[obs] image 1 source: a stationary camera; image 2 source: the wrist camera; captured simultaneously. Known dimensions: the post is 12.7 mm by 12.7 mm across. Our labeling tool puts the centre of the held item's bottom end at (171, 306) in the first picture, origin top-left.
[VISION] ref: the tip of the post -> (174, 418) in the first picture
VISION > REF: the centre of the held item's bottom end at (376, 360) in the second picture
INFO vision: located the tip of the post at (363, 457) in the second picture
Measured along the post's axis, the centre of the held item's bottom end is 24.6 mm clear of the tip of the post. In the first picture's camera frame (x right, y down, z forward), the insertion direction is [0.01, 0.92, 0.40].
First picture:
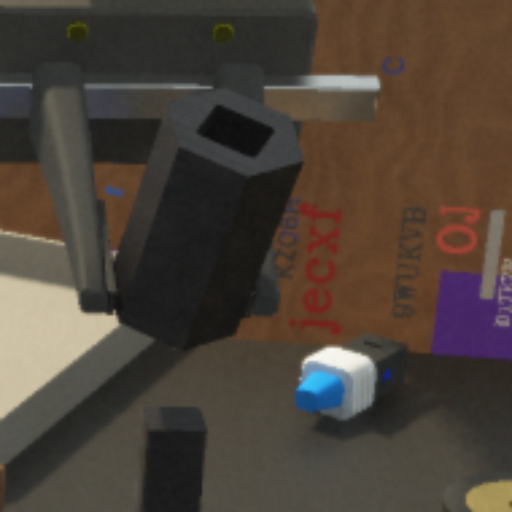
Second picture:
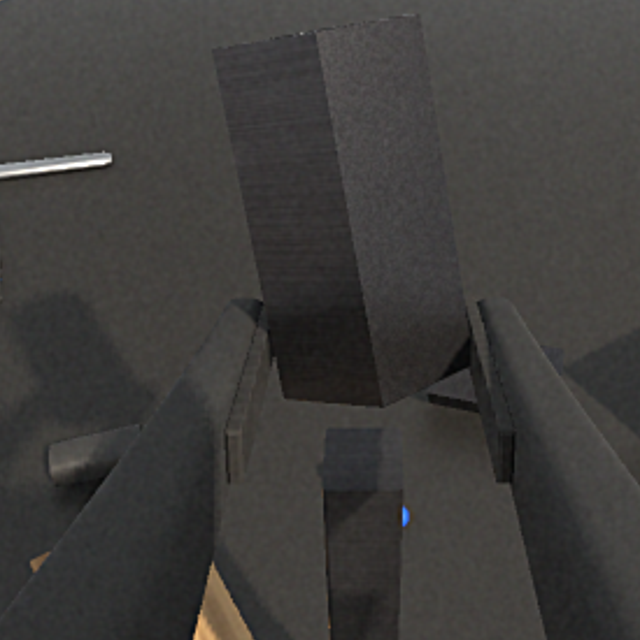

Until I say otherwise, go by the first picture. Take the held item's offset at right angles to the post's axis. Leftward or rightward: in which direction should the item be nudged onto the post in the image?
Rightward
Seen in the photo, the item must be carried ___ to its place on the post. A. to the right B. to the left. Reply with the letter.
A
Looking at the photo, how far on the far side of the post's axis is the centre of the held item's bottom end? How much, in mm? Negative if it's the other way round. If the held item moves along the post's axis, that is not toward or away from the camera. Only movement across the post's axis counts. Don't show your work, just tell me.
3
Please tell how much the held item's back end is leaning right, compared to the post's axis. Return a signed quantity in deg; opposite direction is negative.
12.4
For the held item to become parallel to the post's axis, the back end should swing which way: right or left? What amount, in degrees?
12.4 deg left
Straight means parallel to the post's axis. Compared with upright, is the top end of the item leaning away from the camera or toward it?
toward
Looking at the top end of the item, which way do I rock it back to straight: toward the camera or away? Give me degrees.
Away from the camera, 17.6°
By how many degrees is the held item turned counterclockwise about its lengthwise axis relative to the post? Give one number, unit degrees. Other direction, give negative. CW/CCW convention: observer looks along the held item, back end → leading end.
-25.2
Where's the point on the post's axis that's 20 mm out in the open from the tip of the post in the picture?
(181, 333)
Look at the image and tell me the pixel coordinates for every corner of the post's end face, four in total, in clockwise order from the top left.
(141, 406), (199, 407), (207, 430), (148, 429)
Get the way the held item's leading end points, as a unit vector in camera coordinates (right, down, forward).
[-0.14, 0.72, 0.68]
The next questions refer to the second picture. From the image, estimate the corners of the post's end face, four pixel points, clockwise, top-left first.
(325, 427), (401, 427), (403, 490), (322, 490)
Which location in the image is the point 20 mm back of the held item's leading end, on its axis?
(352, 226)
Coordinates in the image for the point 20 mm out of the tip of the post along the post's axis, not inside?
(362, 366)
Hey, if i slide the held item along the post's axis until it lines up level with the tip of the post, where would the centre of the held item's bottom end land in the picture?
(375, 476)
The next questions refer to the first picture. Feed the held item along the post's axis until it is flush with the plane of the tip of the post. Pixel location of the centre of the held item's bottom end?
(163, 411)
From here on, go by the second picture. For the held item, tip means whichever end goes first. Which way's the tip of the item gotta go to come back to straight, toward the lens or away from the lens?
Away
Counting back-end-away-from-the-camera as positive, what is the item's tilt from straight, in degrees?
19.2 degrees
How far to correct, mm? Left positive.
2 mm
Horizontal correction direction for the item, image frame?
left
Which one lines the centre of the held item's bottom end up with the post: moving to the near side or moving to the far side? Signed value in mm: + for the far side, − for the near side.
4
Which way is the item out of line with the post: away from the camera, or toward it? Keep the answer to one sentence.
It is out of line toward the camera.
